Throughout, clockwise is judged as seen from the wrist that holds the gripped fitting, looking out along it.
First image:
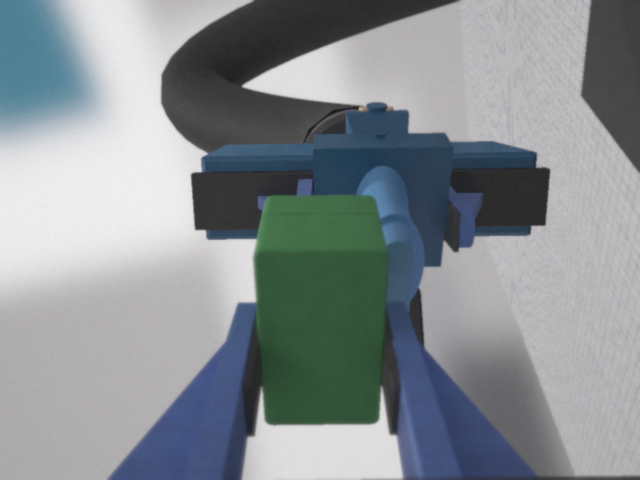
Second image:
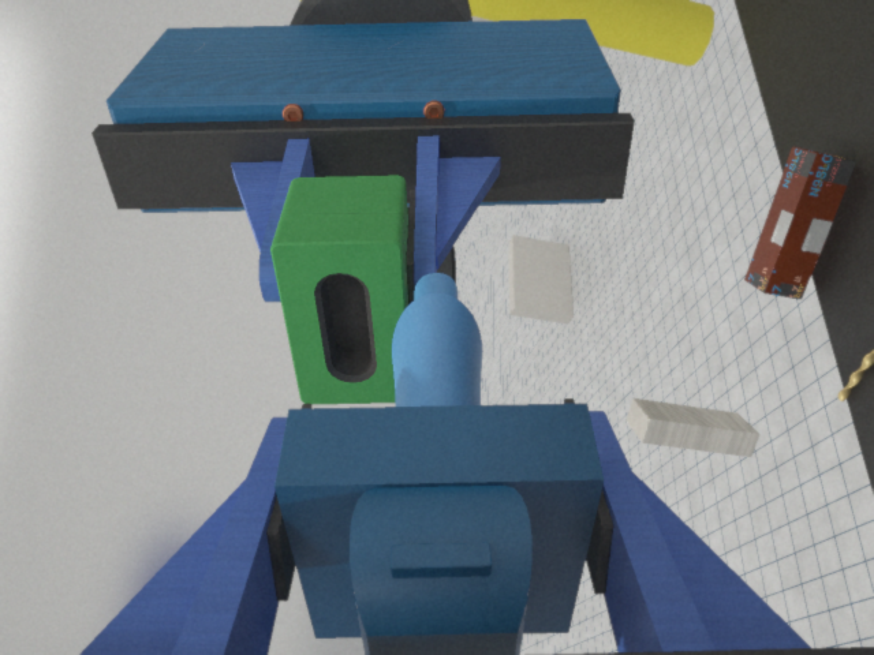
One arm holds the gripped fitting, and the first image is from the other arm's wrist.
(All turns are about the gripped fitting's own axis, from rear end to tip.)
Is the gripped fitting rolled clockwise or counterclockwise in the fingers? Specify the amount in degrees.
0 degrees
